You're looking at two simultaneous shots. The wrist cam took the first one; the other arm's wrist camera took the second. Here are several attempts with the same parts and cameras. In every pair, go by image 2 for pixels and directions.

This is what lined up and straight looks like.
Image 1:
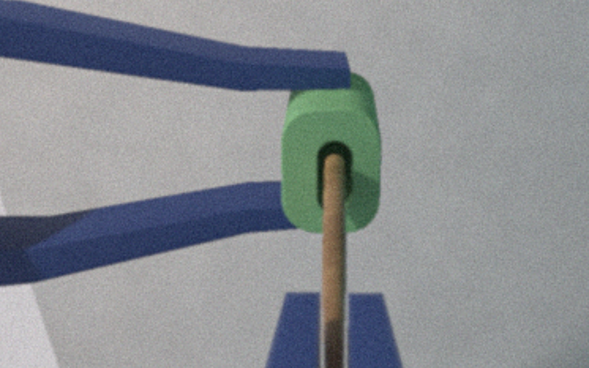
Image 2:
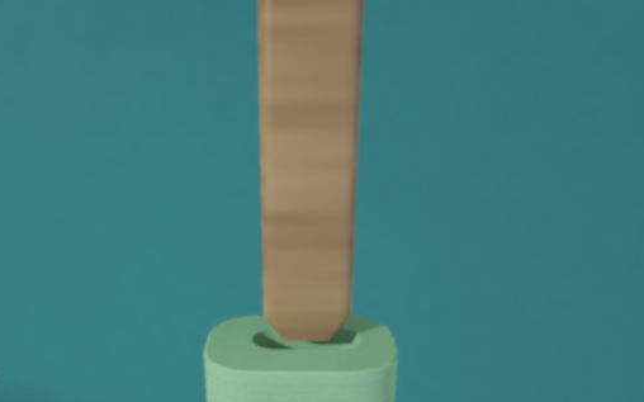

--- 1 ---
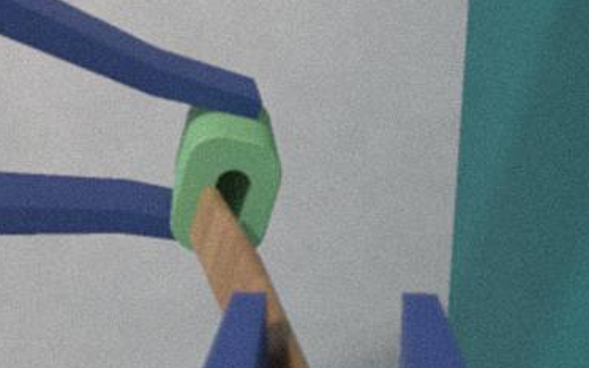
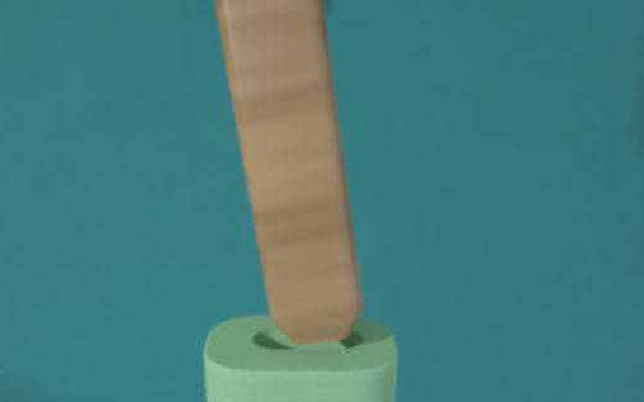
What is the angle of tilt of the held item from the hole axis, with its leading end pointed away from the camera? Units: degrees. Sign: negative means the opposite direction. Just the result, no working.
-6

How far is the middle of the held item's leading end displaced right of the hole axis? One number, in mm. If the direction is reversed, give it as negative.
2.2

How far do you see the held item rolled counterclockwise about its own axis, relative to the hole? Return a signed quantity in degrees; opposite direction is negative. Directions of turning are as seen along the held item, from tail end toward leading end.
-3
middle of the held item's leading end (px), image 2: (321, 339)
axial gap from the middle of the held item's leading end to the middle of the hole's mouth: 2.4 mm
